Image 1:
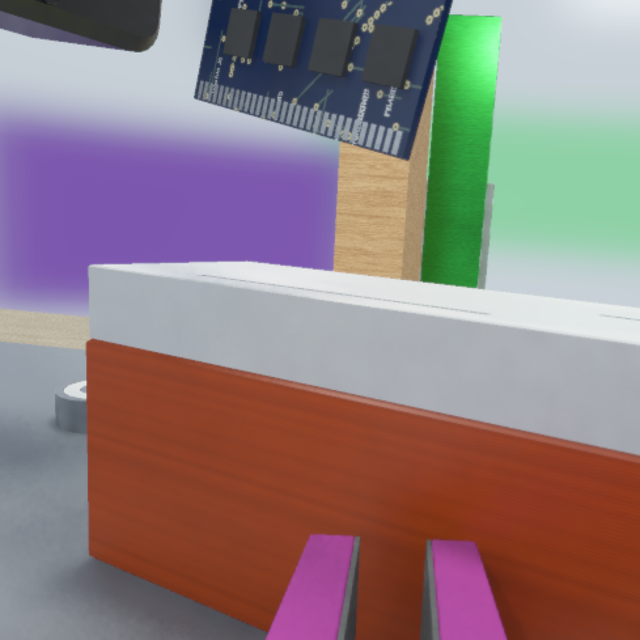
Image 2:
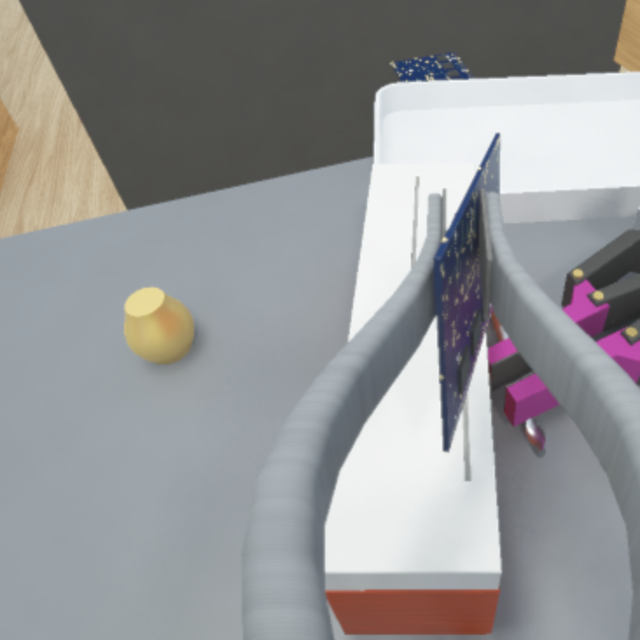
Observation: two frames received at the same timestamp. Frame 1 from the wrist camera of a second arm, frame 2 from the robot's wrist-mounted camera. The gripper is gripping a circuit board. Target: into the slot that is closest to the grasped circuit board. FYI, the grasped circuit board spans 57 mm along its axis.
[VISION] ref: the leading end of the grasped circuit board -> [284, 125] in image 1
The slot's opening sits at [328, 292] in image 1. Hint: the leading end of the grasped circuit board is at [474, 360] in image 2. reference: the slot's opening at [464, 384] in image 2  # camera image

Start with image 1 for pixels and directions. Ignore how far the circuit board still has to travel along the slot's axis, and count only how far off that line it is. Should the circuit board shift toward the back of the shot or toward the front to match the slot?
Toward the front
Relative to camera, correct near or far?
Near
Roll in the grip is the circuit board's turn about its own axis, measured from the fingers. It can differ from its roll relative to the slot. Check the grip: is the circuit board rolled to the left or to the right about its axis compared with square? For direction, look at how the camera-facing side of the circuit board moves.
Left
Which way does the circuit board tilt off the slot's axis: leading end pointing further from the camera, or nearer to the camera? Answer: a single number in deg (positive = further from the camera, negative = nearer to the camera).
+6.5
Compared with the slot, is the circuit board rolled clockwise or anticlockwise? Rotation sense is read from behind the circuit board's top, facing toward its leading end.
Clockwise
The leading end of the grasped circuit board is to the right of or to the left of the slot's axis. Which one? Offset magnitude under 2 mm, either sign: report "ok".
Left
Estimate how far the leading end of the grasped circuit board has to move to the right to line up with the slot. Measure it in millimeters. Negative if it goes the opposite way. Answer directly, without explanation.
+10
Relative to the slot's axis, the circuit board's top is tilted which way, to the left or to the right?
Right
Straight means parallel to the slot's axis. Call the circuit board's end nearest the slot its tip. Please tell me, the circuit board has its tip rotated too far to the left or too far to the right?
Too far to the left.
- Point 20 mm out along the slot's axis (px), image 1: [334, 183]
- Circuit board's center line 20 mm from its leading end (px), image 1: [310, 10]
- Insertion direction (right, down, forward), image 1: [-0.08, 0.98, 0.17]
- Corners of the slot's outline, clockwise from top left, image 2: [459, 309], [465, 309], [471, 478], [464, 478]
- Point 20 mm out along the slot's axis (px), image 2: [465, 349]
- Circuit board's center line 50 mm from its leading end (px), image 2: [473, 210]
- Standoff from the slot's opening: 30 mm
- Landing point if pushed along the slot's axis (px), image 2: [471, 412]
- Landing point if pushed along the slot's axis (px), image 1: [278, 286]
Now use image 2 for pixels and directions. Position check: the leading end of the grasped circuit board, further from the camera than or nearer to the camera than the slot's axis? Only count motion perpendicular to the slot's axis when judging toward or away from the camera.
Nearer
